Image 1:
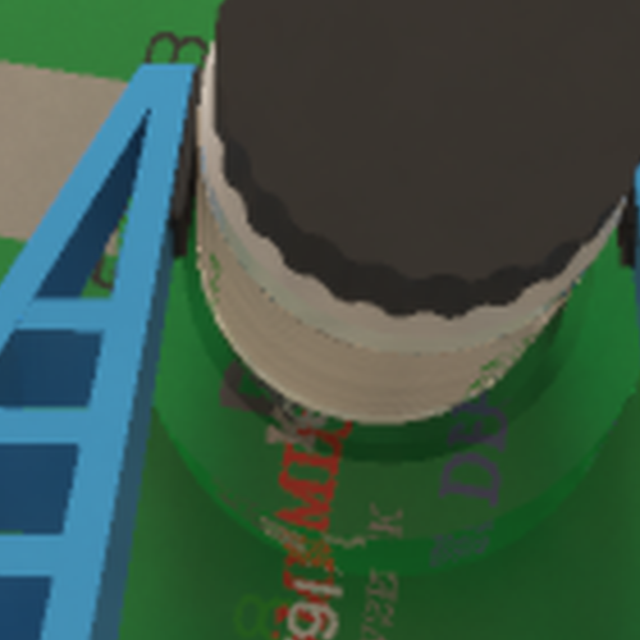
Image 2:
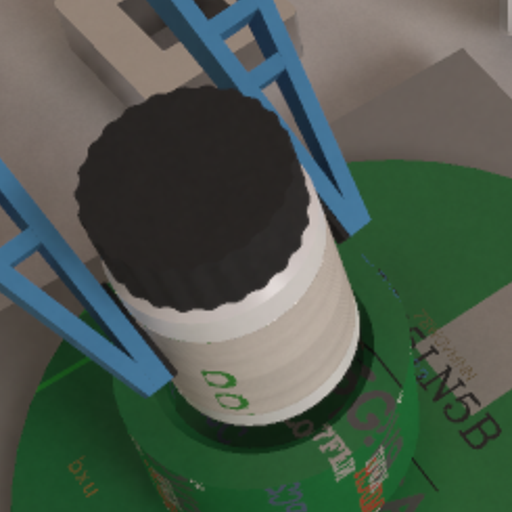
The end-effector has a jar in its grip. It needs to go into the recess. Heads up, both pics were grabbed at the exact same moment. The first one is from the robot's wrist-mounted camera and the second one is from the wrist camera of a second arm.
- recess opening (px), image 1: (389, 245)
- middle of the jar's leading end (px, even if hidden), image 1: (377, 237)
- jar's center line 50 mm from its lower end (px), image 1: (438, 62)
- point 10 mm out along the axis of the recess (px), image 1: (389, 216)
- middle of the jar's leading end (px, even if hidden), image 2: (265, 339)
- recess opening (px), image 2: (262, 351)
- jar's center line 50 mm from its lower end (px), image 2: (190, 185)
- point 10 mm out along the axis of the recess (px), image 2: (254, 322)
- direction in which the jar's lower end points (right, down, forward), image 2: [0.06, 0.54, 0.84]
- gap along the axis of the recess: 3 mm
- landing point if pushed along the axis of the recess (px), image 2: (267, 347)
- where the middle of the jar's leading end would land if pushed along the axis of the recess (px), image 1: (377, 245)

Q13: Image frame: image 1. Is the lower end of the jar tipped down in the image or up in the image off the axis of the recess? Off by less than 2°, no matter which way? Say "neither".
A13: neither

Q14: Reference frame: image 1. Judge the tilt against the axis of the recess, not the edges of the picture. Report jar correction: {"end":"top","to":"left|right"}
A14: {"end":"top","to":"left"}

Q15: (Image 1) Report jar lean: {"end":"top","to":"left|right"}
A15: {"end":"top","to":"right"}
